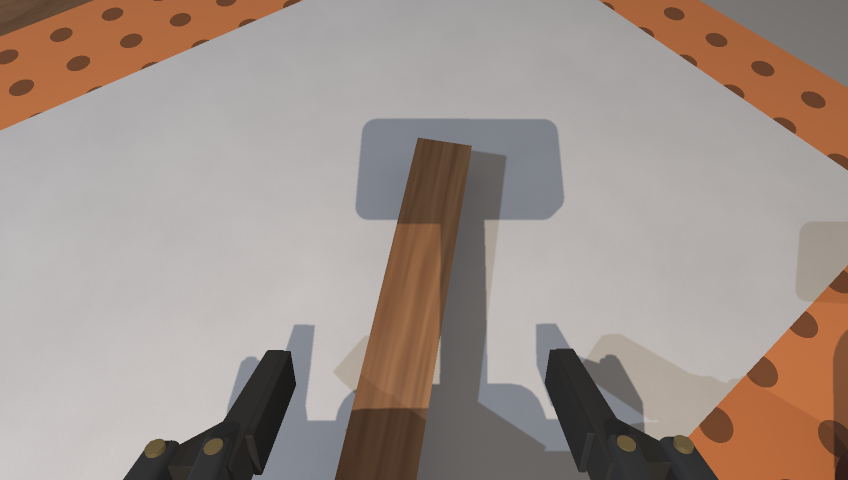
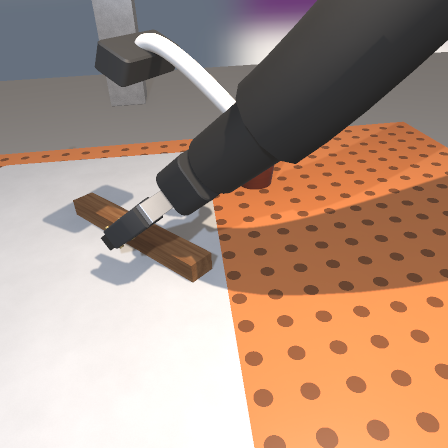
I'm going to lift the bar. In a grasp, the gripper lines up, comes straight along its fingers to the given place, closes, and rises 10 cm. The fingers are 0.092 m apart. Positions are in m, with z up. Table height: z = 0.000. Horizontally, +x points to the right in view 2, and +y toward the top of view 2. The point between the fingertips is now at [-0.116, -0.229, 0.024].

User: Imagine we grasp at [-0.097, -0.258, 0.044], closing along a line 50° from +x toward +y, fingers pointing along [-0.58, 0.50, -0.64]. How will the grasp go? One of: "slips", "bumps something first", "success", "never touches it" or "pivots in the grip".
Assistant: never touches it
